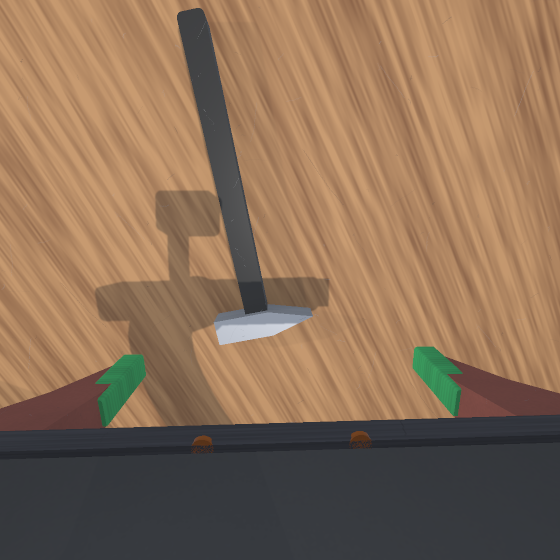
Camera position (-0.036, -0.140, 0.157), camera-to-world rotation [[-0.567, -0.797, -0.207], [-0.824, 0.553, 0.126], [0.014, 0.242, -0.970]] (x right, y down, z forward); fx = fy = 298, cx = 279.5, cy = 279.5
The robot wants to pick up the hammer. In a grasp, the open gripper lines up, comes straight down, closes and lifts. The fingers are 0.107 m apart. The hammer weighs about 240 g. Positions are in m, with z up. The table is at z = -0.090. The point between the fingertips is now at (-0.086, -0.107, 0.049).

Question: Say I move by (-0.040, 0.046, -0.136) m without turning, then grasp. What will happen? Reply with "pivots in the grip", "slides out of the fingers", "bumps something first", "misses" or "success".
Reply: misses

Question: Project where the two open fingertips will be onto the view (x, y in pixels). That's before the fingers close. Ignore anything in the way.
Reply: (200, 345) and (320, 342)

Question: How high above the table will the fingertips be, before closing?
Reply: 0.003 m

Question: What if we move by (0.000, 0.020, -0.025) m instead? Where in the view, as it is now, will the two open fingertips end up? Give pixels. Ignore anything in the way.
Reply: (136, 359) and (354, 353)

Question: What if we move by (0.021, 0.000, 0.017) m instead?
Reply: (79, 344) and (405, 335)

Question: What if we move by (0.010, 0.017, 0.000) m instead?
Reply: (95, 368) and (363, 361)

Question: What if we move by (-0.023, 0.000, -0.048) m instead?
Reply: (207, 350) and (394, 345)

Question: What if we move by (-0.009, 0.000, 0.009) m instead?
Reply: (150, 394) and (434, 386)

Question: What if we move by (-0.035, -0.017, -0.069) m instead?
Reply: (246, 336) and (413, 332)

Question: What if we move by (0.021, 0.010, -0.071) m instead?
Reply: (158, 289) and (330, 284)

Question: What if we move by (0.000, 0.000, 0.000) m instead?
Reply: (144, 365) and (411, 358)
